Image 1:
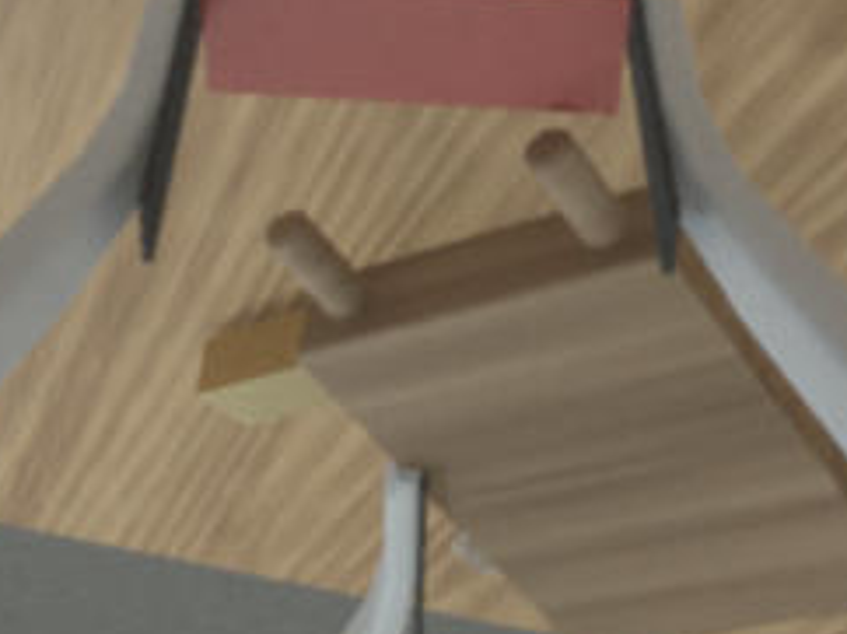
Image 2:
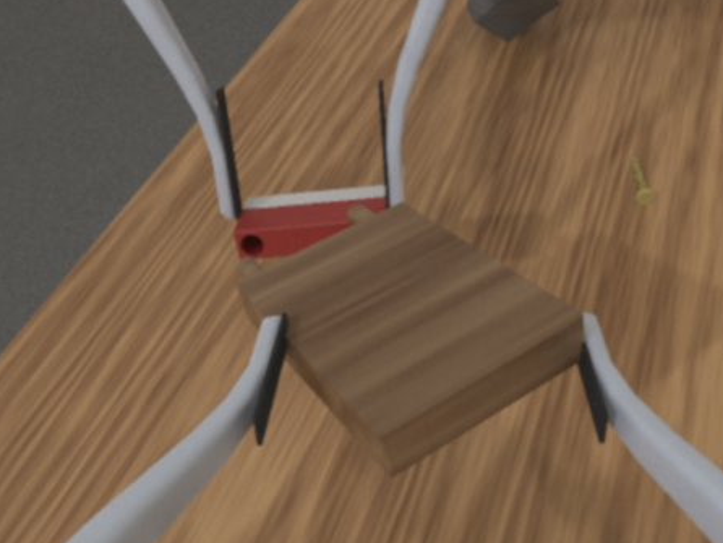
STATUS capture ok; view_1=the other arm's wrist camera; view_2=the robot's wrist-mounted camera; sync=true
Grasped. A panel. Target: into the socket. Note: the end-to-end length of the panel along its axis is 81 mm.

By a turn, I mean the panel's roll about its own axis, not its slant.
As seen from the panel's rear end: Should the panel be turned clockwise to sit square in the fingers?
yes
